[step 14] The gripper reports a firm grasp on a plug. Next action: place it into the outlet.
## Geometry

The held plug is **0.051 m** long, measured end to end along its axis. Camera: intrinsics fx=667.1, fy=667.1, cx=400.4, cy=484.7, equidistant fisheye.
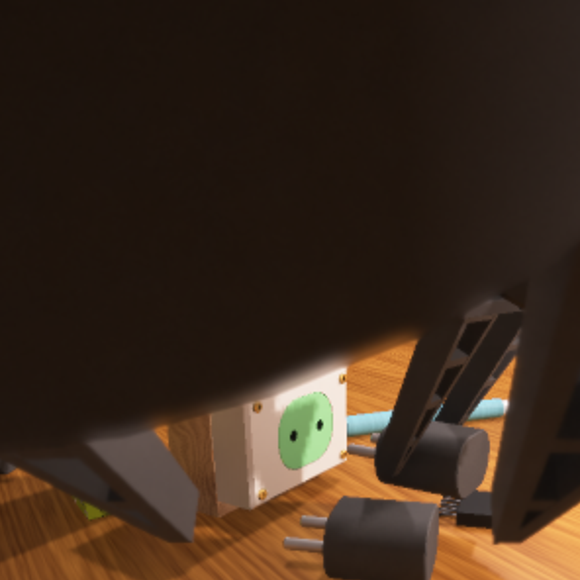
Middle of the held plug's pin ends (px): [360, 443]
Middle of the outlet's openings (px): [307, 430]
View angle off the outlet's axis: 54°
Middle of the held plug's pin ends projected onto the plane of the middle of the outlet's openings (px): [307, 433]

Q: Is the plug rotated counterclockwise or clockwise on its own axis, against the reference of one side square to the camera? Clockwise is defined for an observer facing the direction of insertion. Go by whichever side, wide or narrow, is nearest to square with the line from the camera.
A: Counterclockwise

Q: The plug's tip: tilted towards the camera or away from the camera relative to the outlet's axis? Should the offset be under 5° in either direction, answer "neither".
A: neither

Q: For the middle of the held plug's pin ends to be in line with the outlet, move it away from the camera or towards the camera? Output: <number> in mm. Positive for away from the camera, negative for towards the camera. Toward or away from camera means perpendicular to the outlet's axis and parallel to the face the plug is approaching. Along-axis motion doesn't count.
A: -0.5
